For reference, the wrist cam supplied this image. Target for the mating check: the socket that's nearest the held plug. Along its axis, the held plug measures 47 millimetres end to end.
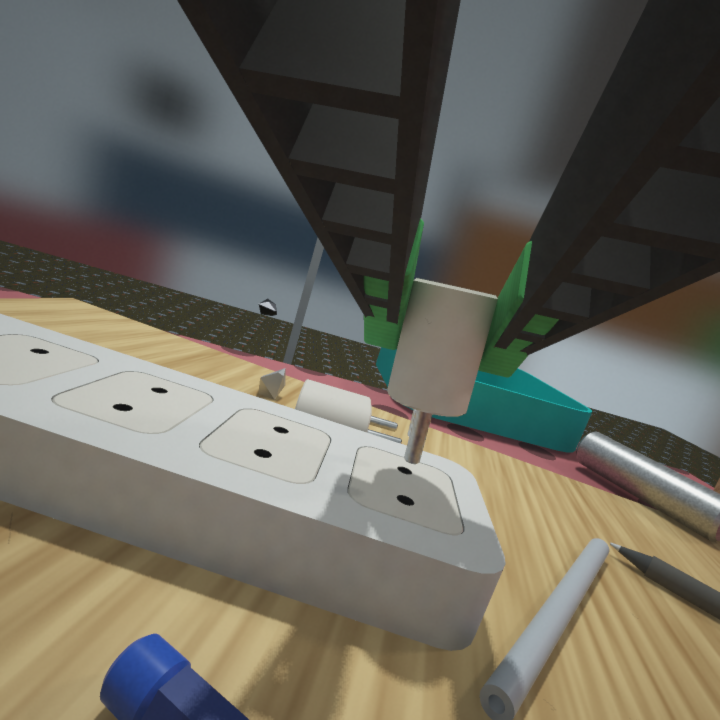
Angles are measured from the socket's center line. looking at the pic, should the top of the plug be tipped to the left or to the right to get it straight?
right

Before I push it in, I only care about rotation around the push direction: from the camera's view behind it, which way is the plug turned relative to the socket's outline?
Clockwise

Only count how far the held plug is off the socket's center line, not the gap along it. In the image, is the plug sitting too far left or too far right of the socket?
Left

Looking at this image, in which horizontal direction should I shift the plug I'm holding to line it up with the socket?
To the right.
